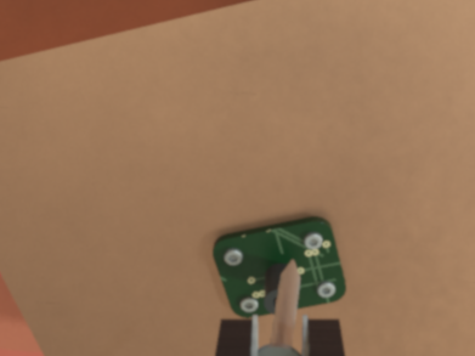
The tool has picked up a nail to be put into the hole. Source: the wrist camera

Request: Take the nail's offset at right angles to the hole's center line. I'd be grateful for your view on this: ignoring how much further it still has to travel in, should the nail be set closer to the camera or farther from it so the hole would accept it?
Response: farther
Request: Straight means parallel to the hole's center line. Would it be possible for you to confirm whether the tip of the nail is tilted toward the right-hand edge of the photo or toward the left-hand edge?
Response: It is tilted toward the right-hand edge.
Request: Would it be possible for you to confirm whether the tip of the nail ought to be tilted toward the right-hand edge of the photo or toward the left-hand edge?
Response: It ought to be tilted toward the left-hand edge.
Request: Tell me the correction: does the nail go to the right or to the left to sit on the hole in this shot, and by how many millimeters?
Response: To the left, 2.8 millimeters
